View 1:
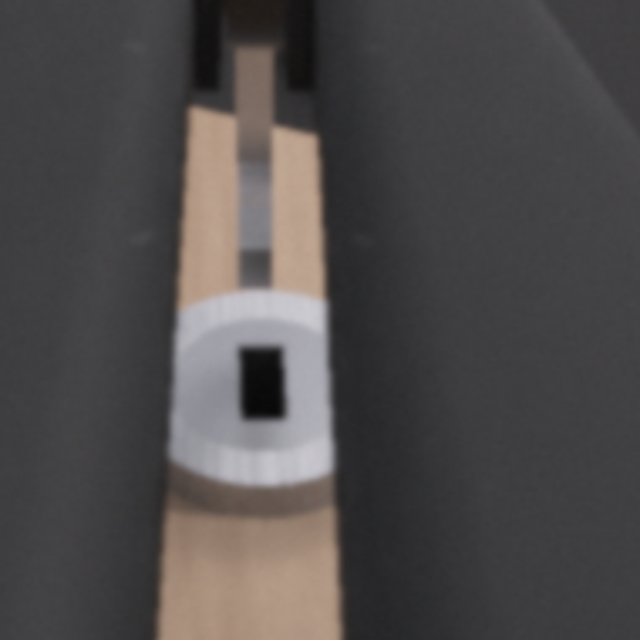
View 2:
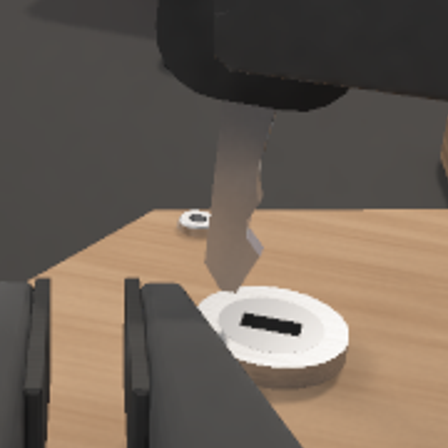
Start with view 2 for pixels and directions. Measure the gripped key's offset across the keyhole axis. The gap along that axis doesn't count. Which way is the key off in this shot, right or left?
It's off to the left.

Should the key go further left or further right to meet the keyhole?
right

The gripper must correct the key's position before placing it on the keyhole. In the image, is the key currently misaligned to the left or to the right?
To the left
